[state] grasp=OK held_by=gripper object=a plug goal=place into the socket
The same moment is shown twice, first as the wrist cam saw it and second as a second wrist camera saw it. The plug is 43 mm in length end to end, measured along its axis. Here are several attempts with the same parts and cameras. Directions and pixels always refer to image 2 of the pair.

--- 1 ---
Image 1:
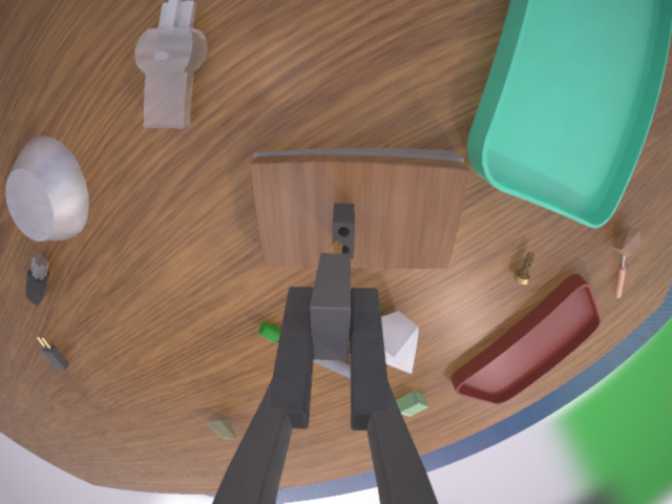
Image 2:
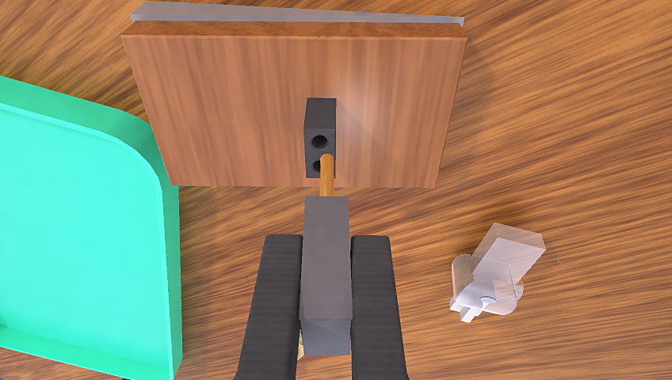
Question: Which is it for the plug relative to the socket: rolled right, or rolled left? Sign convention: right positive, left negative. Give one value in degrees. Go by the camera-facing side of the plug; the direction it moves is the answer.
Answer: 0.0

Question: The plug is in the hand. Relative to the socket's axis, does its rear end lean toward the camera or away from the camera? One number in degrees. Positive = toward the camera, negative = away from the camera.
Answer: -8.0

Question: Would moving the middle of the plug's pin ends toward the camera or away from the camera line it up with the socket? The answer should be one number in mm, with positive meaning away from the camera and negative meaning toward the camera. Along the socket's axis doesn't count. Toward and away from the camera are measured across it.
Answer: 1.2
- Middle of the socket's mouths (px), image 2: x=320, y=155
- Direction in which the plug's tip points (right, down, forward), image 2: [-0.01, -0.75, 0.66]

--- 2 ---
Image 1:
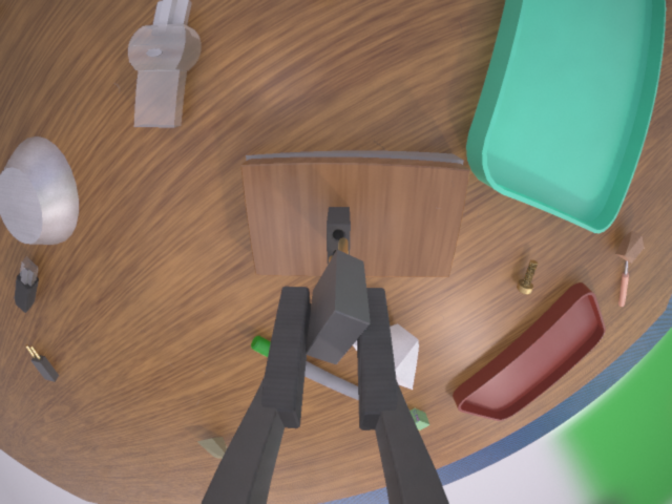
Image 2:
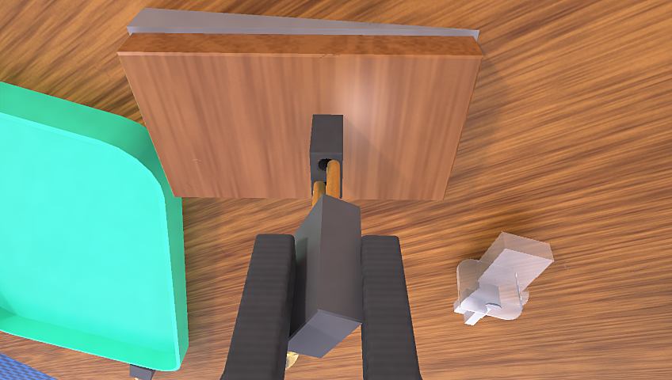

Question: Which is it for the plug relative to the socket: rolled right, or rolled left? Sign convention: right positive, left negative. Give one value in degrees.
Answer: 26.9

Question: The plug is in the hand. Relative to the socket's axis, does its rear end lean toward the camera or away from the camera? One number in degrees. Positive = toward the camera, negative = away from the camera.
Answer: 0.0

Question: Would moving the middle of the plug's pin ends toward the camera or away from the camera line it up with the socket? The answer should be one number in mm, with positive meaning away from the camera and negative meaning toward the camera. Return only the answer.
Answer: 1.6
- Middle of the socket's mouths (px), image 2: x=326, y=177
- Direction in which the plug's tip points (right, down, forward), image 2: [0.01, -0.70, 0.71]

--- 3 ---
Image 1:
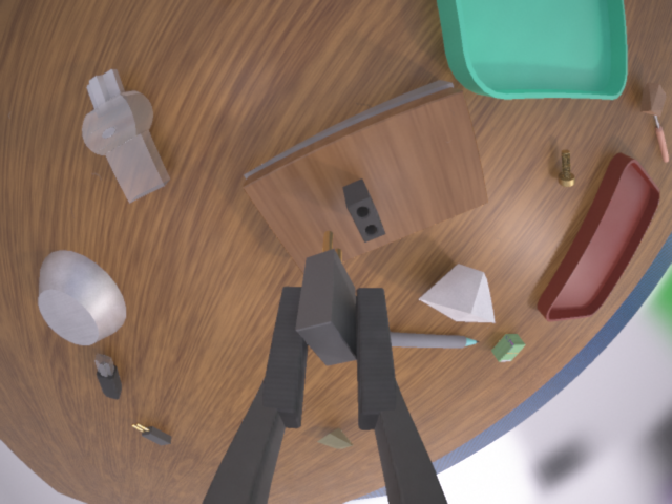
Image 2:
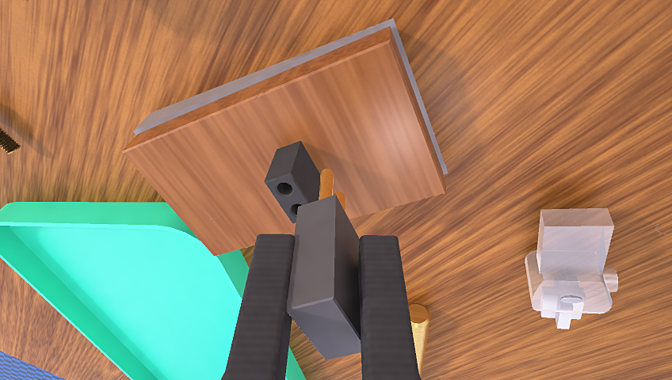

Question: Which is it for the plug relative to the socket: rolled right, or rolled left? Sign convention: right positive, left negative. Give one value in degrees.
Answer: 1.9

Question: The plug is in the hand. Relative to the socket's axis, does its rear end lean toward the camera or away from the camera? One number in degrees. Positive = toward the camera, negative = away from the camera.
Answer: 1.5

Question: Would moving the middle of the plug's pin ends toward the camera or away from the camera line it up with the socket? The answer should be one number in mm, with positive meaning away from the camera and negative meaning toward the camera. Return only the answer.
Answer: 9.7
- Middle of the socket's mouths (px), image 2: x=291, y=200
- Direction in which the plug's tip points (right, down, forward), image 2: [0.01, -0.61, 0.79]

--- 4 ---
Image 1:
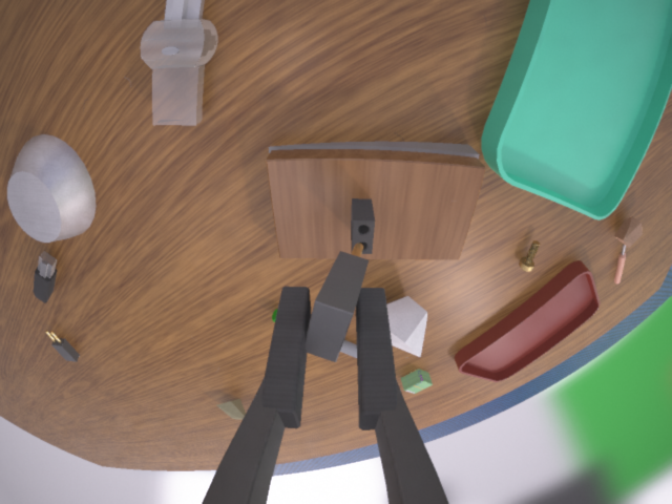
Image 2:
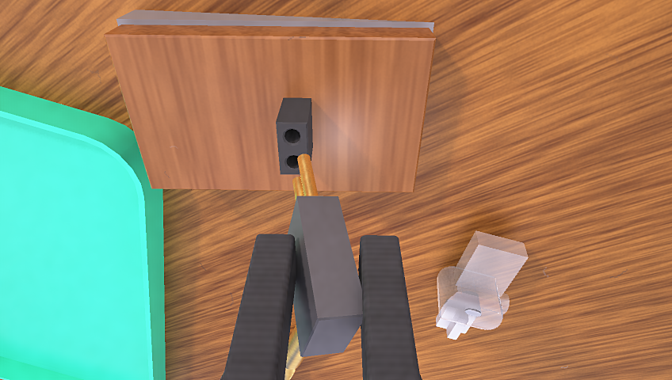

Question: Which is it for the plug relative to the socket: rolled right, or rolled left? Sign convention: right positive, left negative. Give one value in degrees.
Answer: 11.9

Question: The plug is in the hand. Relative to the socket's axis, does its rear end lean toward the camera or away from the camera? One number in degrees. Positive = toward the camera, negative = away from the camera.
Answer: -11.9

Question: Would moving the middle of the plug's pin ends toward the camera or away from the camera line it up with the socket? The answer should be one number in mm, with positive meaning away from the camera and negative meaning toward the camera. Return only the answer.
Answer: 0.9
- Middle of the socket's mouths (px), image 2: x=293, y=150
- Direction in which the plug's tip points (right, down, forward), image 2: [-0.19, -0.75, 0.63]

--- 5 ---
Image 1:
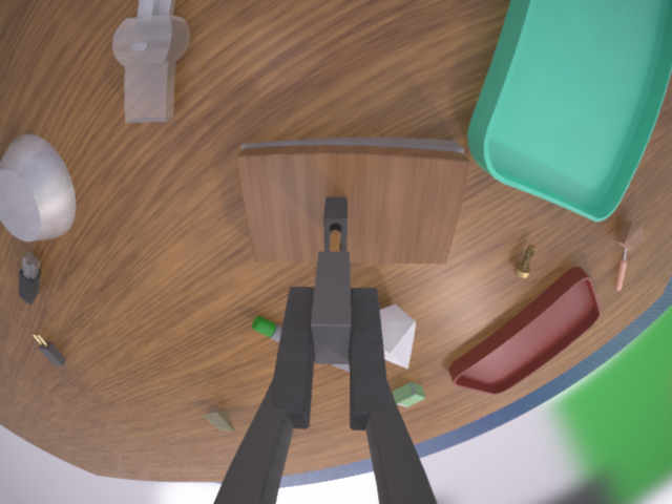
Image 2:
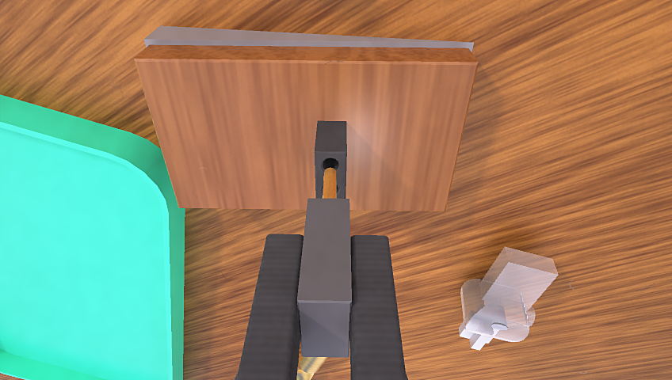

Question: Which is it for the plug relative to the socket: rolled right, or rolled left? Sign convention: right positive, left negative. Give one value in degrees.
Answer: 0.0

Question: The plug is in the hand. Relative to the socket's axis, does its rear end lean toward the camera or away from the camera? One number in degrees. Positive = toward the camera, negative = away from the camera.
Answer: 0.0

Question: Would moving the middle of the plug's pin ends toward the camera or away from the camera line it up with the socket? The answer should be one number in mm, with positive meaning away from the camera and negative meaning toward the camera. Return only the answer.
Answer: 0.0
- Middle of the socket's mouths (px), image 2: x=330, y=178
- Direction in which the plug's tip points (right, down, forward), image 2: [0.01, -0.61, 0.79]
